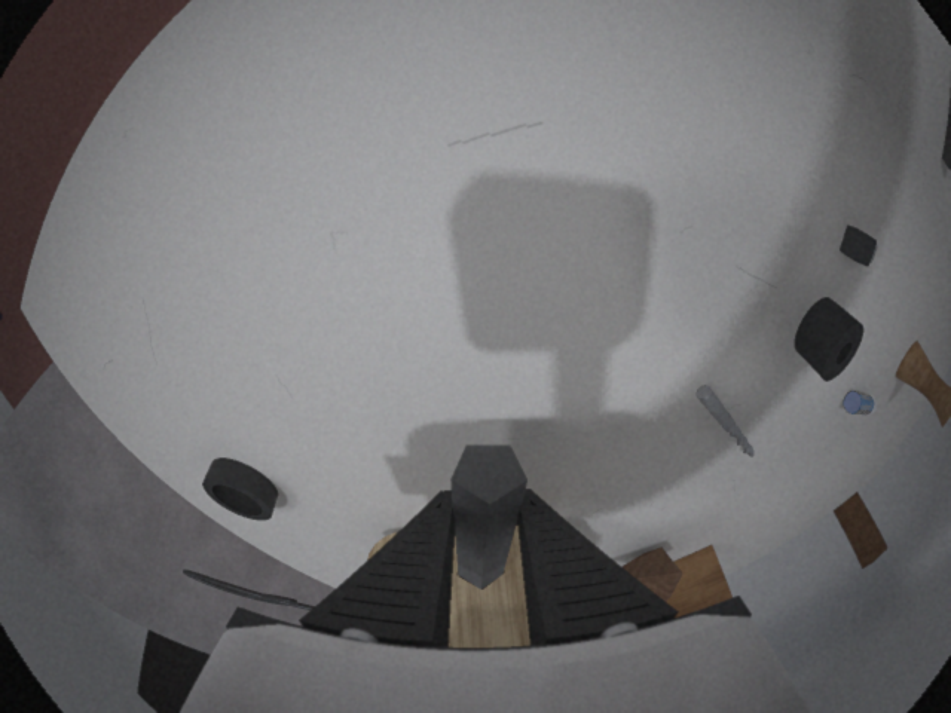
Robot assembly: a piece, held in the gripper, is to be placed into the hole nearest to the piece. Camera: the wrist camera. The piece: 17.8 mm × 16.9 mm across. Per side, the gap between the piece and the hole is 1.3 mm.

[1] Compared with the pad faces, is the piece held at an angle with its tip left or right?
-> left
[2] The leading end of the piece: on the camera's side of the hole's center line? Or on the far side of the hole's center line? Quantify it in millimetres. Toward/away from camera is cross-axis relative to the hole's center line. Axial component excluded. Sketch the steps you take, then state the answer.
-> Tip at [480, 568], hole at [480, 566]
Gap along the axis ≈ 6.3 mm
Pushed straight in, it lands at [480, 572]
Its miss has a component of 6.2 px towards the camera
Scale that way ≈ 2.11 px/mm
Offset = 6.2 / 2.11 = 2.9 mm
So: 2.9 mm to the camera's side
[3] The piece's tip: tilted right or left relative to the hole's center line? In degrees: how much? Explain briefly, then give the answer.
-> Tip at [480, 568]
50 mm back along its center line: [485, 516]
If it were straight, that would be at [475, 518]
The difference has a component of 9.6 px right
At about 3.47 px/mm, that's 9.6 / 3.47 = 2.8 mm
Its tail end leans asin(2.8 / 50) = 3° that way, so its tip points left
So: 3° left
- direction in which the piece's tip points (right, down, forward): [-0.04, 0.81, 0.58]
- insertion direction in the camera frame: [0.02, 0.80, 0.59]
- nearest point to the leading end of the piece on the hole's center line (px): [480, 562]
